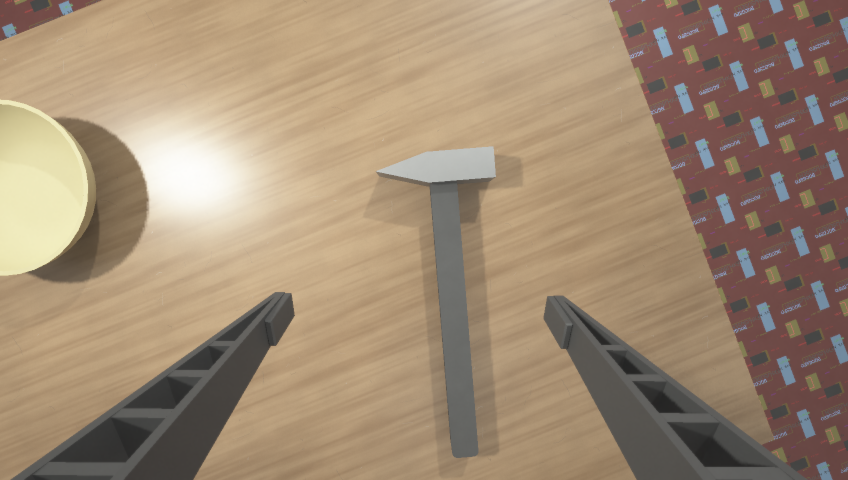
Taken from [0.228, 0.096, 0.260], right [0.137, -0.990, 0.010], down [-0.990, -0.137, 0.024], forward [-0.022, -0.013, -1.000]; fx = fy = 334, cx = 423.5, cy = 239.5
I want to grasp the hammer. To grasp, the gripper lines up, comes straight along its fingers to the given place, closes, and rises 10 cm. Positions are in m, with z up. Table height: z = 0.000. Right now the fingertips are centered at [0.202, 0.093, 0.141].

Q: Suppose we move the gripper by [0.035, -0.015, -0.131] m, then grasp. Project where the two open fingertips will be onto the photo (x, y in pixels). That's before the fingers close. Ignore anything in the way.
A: [386, 222] and [506, 224]

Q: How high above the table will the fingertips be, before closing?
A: 0.010 m

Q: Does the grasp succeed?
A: Yes.
